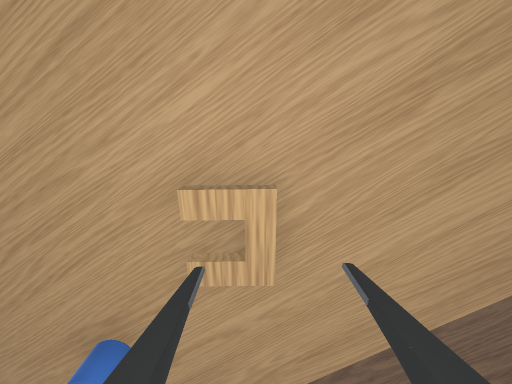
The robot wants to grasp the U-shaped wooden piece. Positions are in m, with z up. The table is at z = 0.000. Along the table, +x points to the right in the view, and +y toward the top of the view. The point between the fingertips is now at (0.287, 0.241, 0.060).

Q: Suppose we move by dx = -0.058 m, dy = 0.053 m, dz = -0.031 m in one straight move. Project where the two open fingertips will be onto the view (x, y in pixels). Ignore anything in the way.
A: (136, 187) and (261, 183)

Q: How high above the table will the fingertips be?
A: 0.030 m

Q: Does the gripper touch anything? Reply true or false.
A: false
